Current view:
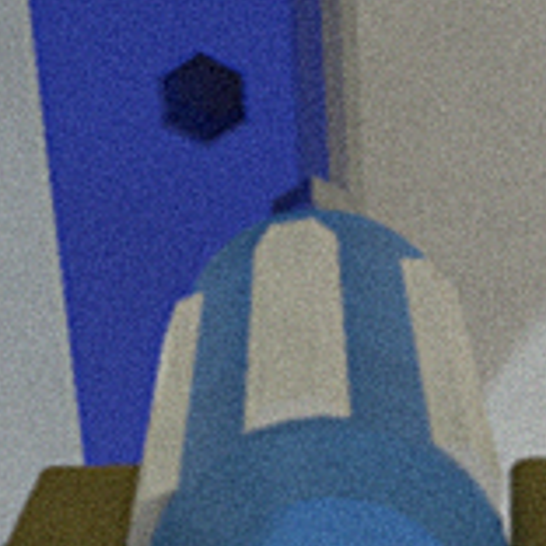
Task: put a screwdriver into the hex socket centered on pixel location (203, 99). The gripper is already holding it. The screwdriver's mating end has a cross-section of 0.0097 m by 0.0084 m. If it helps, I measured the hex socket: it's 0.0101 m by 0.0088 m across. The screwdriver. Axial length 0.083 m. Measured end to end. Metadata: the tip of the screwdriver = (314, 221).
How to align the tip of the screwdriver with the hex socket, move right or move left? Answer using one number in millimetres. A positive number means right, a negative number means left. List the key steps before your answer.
Tip at (314, 221), hex socket at (203, 99)
Gap along the axis ≈ 24.8 mm
Pushed straight in, it lands at (328, 157)
Its miss has a component of 123.0 px right
Scale that way ≈ 8.96 px/mm
Offset = 123.0 / 8.96 = 13.7 mm
=> -13.7
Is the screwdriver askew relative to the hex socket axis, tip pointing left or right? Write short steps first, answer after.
Tip at (314, 221)
50 mm back along its center line: (322, 410)
If it were straight, that would be at (273, 414)
The difference has a component of 49.0 px right
At about 13.25 px/mm, that's 49.0 / 13.25 = 3.7 mm
Its rear end leans asin(3.7 / 50) = 4° that way, so its tip points left
=> Left
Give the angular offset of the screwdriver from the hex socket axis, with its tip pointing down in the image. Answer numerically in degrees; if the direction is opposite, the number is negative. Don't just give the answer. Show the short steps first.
Tip at (314, 221)
50 mm back along its center line: (322, 410)
If it were straight, that would be at (273, 414)
The difference has a component of 3.7 px up in the image
At about 12.28 px/mm, that's 3.7 / 12.28 = 0.3 mm
Its rear end leans asin(0.3 / 50) = 0° that way
=> 0
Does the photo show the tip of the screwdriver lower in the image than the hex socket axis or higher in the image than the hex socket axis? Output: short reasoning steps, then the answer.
Tip at (314, 221), hex socket at (203, 99)
Gap along the axis ≈ 24.8 mm
Pushed straight in, it lands at (328, 157)
Its miss has a component of 56.9 px down in the image
Scale that way ≈ 8.94 px/mm
Offset = 56.9 / 8.94 = 6.4 mm
=> Lower
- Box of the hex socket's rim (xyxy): [162, 56, 244, 142]
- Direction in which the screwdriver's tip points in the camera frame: [-0.05, -0.44, 0.89]
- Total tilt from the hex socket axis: 4°
